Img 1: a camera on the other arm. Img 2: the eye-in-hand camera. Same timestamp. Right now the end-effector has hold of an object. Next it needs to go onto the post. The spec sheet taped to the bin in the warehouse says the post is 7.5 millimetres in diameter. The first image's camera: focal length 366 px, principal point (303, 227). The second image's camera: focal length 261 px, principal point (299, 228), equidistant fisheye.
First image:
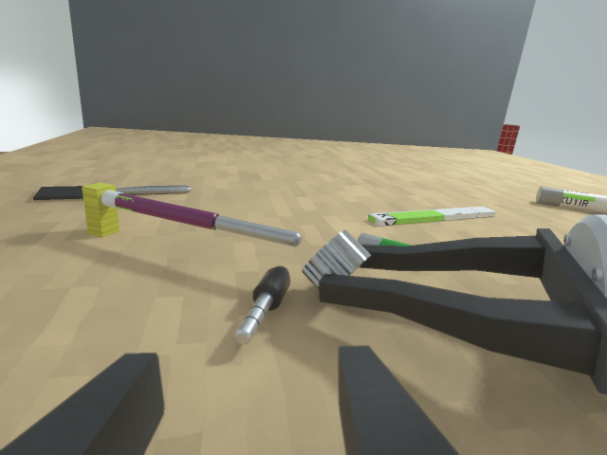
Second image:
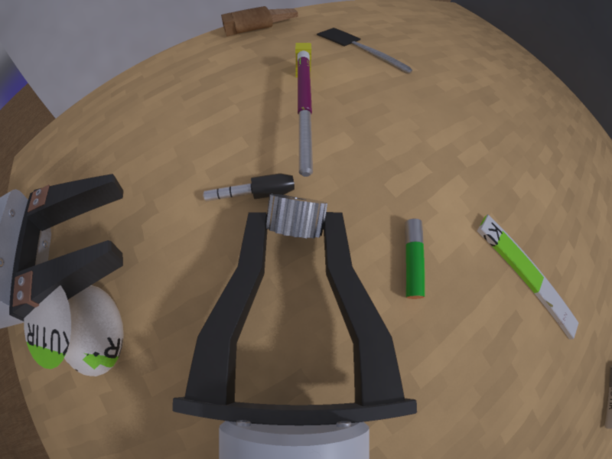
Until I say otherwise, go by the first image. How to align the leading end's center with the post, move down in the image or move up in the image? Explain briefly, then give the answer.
Leading end at (324, 250), post at (300, 240)
Gap along the axis ≈ 13.9 mm
Pushed straight on, it lands at (297, 244)
Its miss has a component of 4.8 px down in the image
Scale that way ≈ 2.05 px/mm
Offset = 4.8 / 2.05 = 2.3 mm
Final answer: Up

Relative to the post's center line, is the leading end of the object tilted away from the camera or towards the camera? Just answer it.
Towards

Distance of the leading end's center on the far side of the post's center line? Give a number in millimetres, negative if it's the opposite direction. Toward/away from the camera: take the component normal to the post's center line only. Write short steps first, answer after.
The first image: leading end at (324, 250), post at (300, 240)
The second image: leading end at (298, 198), post at (305, 174)
Let g be the gap along the axis, d the offset away from the first image's camera, and s the offset downward in the first image
s ≈ 2.3 mm
In the first image it looks 12.2 mm out along the axis: 0.95 g + 0.31 d = 12.2
In the second image it looks -3.8 mm across the axis (right is positive): 0.9 d - 0.43 s = -3.8
Solving: g = 13.9 mm, d = -3.1 mm
Final answer: -3.1

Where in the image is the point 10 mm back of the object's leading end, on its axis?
(338, 266)

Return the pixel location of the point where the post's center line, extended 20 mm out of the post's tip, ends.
(339, 249)

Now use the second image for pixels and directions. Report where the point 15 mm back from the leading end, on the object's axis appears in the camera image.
(294, 228)

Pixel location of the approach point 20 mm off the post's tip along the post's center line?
(306, 208)

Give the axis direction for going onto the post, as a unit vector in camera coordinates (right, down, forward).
[0.00, -0.92, 0.39]

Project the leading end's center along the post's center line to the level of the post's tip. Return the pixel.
(298, 175)
